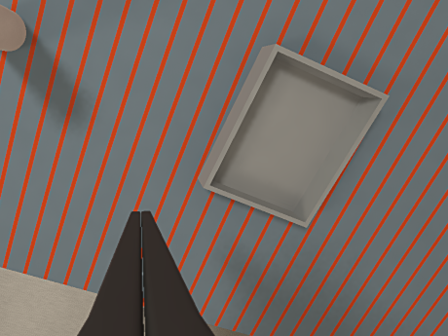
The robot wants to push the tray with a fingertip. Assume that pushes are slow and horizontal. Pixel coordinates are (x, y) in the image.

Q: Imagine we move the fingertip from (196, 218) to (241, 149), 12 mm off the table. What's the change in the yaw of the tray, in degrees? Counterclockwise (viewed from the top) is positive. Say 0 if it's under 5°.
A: -17

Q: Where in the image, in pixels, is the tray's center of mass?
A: (282, 139)

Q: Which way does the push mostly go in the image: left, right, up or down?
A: up
